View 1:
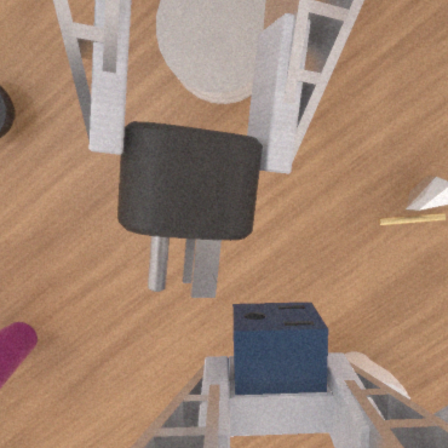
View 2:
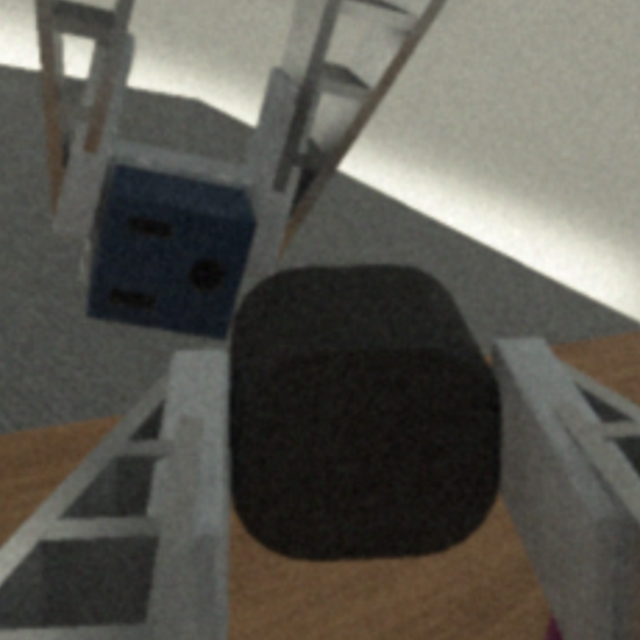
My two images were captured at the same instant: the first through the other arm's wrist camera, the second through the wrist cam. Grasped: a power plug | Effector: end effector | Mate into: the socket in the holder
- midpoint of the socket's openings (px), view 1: [276, 315]
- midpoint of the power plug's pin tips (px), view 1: [178, 289]
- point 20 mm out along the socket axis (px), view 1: [276, 243]
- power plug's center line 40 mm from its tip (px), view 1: [191, 135]
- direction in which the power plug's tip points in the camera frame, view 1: [-0.11, 0.98, 0.19]
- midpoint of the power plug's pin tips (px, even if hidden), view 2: [335, 312]
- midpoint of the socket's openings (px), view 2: [171, 270]
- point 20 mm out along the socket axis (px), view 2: [178, 325]
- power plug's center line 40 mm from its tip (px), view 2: [366, 451]
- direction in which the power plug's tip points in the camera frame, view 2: [-0.04, -0.17, 0.99]
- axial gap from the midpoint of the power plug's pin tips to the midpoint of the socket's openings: 8.3 mm
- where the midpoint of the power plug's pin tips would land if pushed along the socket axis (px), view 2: [325, 291]
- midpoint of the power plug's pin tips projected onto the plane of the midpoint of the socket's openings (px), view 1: [180, 319]
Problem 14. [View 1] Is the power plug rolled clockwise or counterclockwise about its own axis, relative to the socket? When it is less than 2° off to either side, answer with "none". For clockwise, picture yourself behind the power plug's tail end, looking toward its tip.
counterclockwise
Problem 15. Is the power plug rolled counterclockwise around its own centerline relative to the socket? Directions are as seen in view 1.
yes
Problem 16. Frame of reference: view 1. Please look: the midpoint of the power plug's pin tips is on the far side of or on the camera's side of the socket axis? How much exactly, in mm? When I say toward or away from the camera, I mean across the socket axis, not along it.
camera's side, 1.3 mm
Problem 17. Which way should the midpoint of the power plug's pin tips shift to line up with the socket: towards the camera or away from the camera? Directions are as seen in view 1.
away
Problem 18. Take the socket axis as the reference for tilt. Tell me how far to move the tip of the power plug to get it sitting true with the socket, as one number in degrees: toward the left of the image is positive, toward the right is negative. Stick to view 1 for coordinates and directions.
-7°
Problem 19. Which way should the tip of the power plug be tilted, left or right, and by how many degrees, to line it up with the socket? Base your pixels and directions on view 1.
Right, 7 degrees
